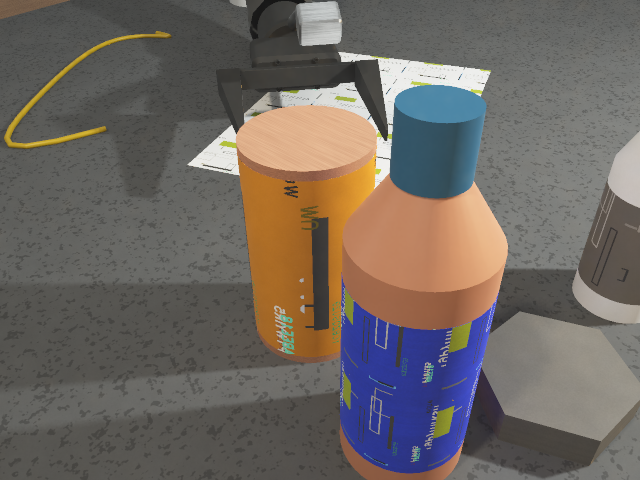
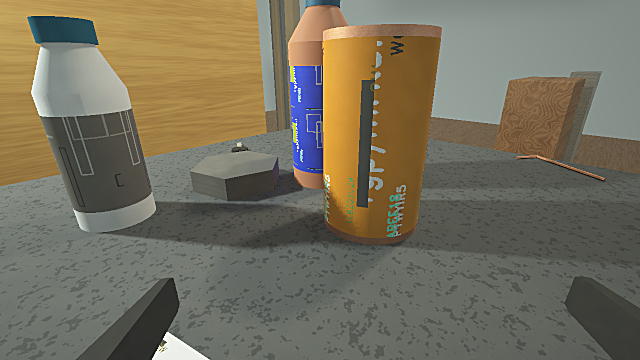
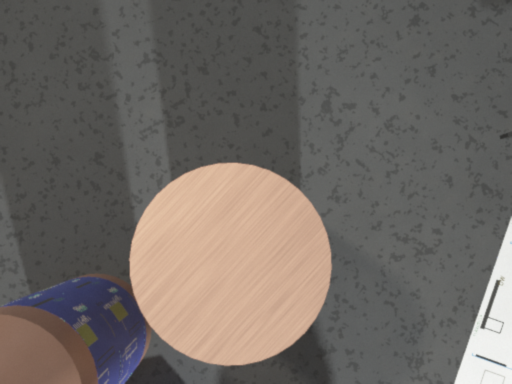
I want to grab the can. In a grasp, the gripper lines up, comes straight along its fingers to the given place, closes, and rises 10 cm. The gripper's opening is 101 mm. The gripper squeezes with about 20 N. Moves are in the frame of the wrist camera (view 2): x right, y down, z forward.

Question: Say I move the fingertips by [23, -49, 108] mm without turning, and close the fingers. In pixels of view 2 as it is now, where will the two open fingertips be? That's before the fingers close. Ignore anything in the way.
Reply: [298, 148] and [459, 147]

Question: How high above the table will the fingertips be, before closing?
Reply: 56 mm

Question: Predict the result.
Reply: It's held firmly, and lifts cleanly.

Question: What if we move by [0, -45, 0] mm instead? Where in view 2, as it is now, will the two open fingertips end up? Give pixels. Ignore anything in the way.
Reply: [176, 119] and [569, 115]

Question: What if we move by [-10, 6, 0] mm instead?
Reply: [137, 315] and [529, 314]

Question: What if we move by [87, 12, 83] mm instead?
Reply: [411, 255] and [598, 255]

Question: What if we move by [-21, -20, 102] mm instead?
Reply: [223, 194] and [390, 193]

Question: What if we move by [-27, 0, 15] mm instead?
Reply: [115, 272] and [440, 271]

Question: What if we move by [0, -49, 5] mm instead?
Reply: [186, 105] and [552, 102]

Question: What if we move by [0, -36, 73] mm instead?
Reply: [247, 166] and [445, 164]
